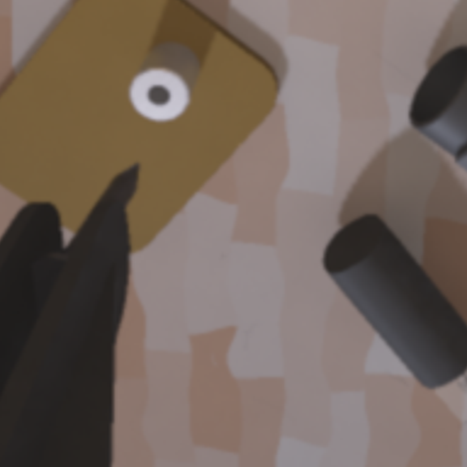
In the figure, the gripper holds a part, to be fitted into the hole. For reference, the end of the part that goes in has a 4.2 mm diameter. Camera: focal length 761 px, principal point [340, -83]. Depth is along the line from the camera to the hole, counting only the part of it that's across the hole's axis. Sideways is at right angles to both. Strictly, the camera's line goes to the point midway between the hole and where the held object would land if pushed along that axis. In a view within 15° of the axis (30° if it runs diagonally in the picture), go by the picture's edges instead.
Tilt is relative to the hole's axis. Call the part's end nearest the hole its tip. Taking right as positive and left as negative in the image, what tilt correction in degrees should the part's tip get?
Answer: -5°
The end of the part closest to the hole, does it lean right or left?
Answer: It leans right.
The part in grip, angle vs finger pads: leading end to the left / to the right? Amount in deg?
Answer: 5° right
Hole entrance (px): [158, 95]
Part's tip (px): [138, 164]
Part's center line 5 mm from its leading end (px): [127, 181]
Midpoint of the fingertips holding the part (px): [88, 229]
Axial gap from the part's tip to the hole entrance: 21.1 mm
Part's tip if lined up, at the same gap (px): [127, 161]
